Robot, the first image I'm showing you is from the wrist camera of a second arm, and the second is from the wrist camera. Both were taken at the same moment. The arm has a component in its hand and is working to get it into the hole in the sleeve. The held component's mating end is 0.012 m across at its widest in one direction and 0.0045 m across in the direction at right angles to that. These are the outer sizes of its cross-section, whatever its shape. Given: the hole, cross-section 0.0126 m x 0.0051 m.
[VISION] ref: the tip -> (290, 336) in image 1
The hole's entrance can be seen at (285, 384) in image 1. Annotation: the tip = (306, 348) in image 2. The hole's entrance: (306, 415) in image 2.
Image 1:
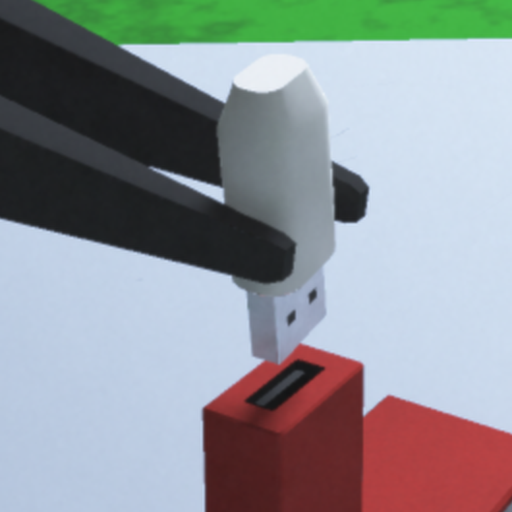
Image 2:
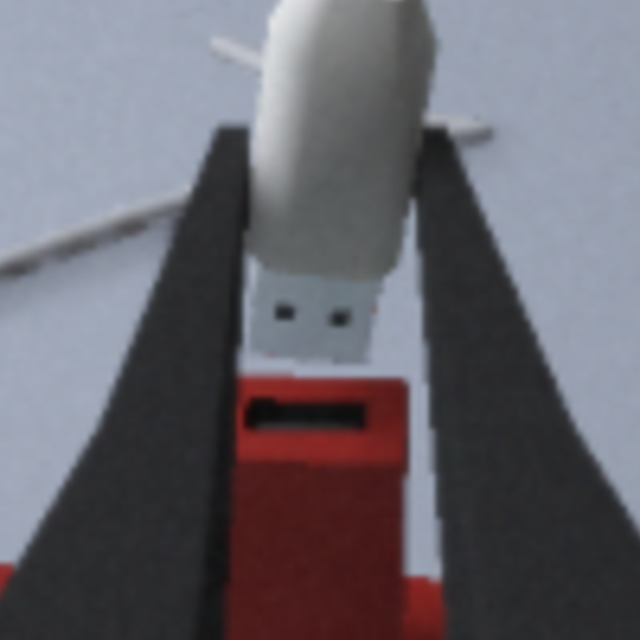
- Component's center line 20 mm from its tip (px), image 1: (281, 214)
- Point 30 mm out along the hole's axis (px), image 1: (284, 189)
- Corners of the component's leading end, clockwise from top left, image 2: (246, 328), (365, 340), (366, 368), (244, 356)
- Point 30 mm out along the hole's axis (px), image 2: (303, 165)
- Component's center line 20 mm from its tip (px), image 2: (331, 178)
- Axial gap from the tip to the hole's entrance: 8.0 mm
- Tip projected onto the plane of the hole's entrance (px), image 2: (306, 410)
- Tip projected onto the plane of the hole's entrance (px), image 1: (290, 385)
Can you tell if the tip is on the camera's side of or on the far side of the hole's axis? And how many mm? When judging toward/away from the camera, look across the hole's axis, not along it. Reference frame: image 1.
0.5 mm to the camera's side
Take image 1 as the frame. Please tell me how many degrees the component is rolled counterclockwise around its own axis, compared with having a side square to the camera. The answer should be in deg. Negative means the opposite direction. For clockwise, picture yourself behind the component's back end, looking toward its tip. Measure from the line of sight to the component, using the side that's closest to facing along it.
-35
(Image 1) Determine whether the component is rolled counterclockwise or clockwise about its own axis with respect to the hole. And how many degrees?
3 degrees counterclockwise
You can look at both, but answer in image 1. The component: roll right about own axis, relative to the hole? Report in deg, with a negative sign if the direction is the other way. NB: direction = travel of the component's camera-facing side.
3
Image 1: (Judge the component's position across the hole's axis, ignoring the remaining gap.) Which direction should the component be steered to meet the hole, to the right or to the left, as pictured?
It should be steered to the left.
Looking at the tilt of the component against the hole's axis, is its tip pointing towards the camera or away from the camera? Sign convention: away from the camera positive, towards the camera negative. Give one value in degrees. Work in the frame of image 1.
7
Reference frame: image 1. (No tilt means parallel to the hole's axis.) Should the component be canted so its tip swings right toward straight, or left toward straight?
Left
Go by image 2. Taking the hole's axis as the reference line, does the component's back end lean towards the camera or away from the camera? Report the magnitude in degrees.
1 degree away
